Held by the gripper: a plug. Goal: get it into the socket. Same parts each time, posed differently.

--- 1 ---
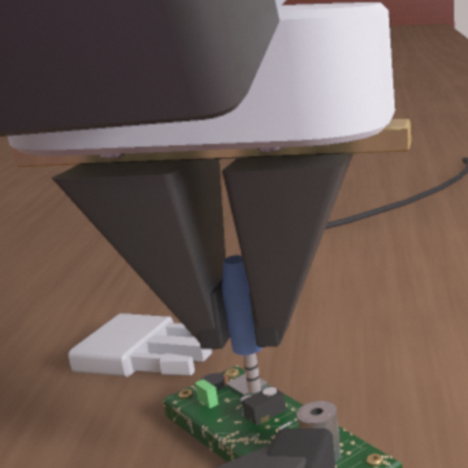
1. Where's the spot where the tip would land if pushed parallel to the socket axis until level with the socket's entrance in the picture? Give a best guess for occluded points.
(258, 415)

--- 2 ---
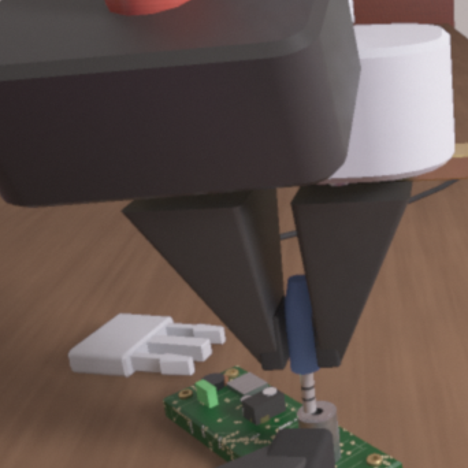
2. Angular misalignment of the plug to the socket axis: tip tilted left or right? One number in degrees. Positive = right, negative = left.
-1
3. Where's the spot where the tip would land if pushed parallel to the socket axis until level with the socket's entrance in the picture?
(310, 416)

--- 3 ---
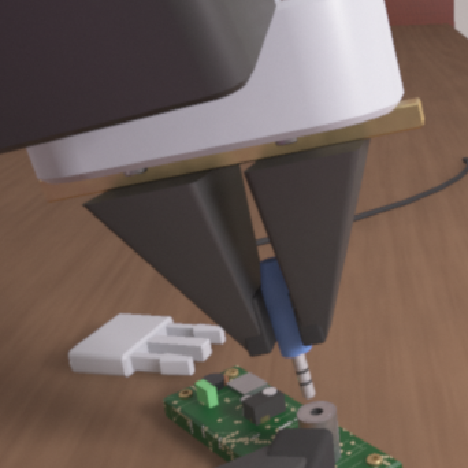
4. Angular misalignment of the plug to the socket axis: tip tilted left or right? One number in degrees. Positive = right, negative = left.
8
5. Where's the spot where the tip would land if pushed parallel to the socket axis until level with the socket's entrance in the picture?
(312, 417)

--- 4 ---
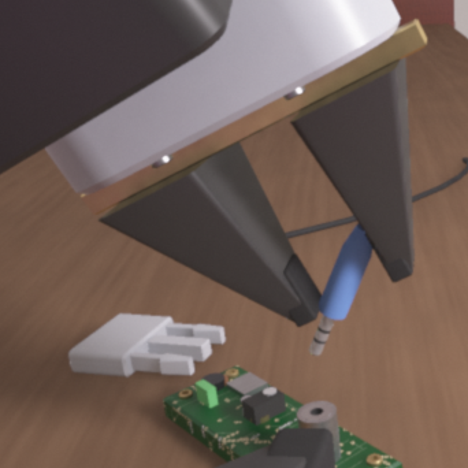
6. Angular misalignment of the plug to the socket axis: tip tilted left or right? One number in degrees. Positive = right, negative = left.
-25
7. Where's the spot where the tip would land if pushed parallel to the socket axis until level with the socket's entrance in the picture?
(319, 403)
